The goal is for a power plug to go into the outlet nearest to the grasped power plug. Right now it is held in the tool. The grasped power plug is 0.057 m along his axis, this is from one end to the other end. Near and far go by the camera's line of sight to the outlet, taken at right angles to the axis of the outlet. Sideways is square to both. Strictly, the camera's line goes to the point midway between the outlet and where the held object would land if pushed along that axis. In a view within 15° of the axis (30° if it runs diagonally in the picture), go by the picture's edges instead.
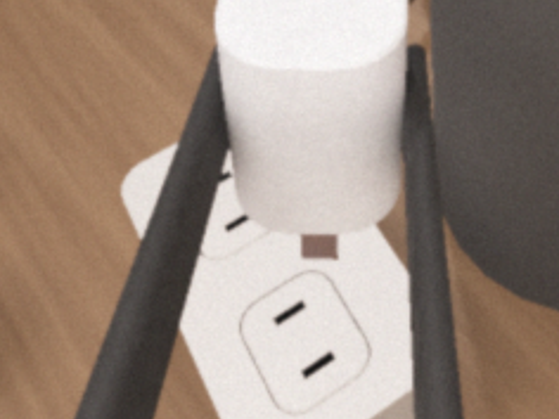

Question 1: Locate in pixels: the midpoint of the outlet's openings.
(303, 338)
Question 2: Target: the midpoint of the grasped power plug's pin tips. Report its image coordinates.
(322, 224)
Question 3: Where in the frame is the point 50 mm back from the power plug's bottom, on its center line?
(315, 27)
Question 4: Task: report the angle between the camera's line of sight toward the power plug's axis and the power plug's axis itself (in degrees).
33°
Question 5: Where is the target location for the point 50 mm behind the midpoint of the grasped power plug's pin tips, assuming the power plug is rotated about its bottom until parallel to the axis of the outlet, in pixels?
(260, 37)
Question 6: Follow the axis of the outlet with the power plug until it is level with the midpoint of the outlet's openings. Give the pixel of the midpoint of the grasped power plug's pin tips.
(354, 322)
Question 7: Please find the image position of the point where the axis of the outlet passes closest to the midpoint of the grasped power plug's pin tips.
(264, 241)
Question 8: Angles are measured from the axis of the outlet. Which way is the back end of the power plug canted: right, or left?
It's canted right.
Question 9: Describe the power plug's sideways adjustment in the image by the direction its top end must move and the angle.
Left, 9°
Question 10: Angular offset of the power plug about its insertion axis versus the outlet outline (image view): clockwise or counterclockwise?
clockwise
